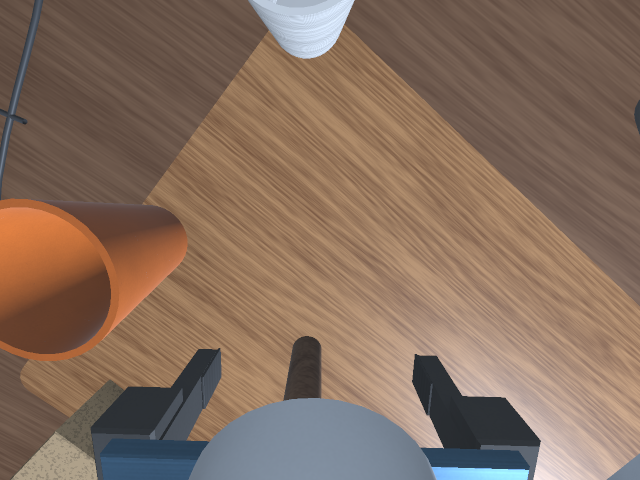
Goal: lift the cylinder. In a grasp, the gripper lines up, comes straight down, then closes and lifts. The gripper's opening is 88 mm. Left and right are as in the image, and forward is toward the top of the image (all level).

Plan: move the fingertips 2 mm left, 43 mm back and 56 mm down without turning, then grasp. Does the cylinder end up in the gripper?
Yes

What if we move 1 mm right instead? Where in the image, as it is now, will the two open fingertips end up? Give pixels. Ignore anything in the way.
(223, 362) and (415, 367)

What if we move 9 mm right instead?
(241, 362) and (433, 368)

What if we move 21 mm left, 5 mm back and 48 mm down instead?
(213, 323) and (356, 327)

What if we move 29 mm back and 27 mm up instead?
(204, 469) and (428, 475)
